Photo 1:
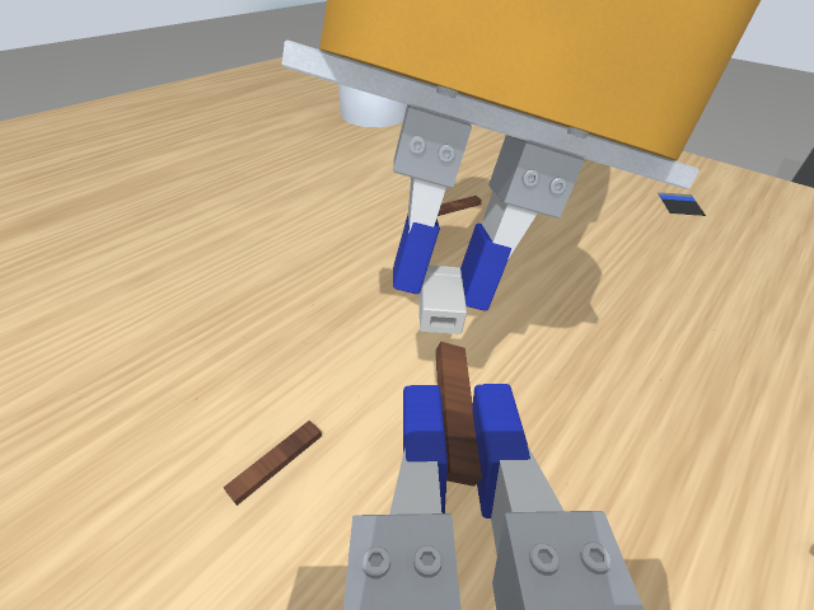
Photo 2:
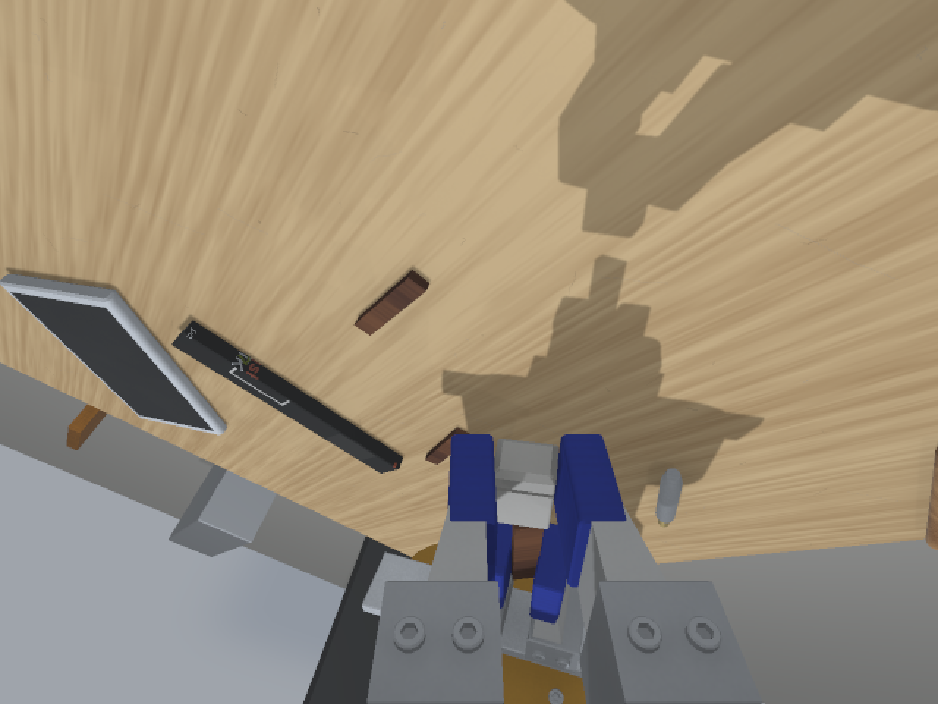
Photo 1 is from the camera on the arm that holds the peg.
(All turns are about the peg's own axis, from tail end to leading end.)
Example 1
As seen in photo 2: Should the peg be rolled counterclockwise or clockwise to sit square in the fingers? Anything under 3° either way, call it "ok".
Clockwise

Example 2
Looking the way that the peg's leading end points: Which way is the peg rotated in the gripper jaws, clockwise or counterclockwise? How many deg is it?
22° clockwise

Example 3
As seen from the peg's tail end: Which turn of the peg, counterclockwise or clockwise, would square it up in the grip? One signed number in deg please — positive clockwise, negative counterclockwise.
-22

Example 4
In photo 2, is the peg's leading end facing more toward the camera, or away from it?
Toward

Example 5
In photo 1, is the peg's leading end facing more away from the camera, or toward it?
Away
